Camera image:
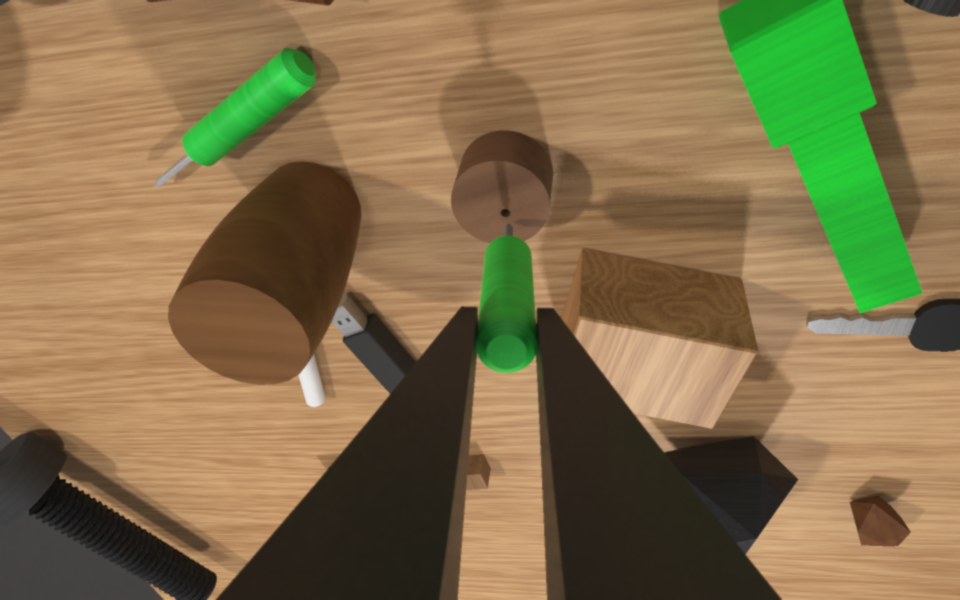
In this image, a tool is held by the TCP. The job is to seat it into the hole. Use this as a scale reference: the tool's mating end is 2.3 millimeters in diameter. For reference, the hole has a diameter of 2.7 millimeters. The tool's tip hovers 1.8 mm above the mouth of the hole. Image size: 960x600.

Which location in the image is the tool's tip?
(508, 223)
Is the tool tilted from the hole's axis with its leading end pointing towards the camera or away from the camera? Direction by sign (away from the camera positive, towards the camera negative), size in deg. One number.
15.9
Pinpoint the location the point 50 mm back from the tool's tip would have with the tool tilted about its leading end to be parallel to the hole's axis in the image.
(484, 357)
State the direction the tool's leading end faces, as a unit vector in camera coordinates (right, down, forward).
[0.04, -0.44, 0.90]
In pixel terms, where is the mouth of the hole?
(505, 213)
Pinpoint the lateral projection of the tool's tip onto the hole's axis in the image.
(504, 216)
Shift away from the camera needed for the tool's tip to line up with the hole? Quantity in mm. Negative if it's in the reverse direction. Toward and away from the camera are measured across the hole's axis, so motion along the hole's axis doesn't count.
-2.0
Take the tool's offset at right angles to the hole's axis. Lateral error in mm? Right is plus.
1.4 mm
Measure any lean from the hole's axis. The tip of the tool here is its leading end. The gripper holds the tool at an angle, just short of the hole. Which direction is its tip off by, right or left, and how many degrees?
Left, 3.1 degrees
